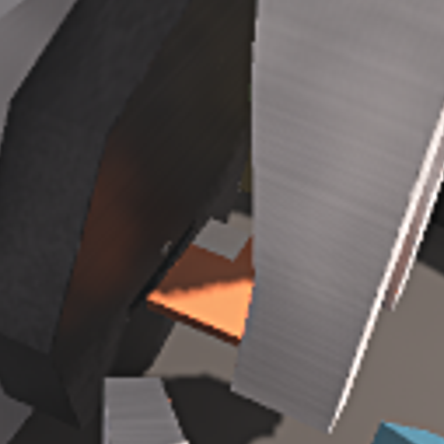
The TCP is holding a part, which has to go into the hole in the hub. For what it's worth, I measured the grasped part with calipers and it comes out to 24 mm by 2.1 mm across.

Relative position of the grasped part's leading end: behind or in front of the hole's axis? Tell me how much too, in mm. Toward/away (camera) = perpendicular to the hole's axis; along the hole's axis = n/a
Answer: Unclear from this view: probably between 7.0 mm in front and 3.0 mm behind. I'd look again from closer, or from another side.

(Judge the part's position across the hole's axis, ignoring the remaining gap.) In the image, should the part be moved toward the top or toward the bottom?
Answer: Bottom

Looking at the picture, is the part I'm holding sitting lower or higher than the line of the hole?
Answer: higher

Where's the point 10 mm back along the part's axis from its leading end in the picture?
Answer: (235, 284)

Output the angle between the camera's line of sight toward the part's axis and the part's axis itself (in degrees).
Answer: 76

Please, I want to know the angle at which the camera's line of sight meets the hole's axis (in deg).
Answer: 75

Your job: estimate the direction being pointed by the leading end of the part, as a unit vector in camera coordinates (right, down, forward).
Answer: [-0.87, -0.41, 0.28]

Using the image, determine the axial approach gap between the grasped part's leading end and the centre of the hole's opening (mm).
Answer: 2.3

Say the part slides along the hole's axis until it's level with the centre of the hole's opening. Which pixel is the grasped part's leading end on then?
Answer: (166, 255)

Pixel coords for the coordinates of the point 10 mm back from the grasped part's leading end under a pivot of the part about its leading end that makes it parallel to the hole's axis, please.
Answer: (235, 284)
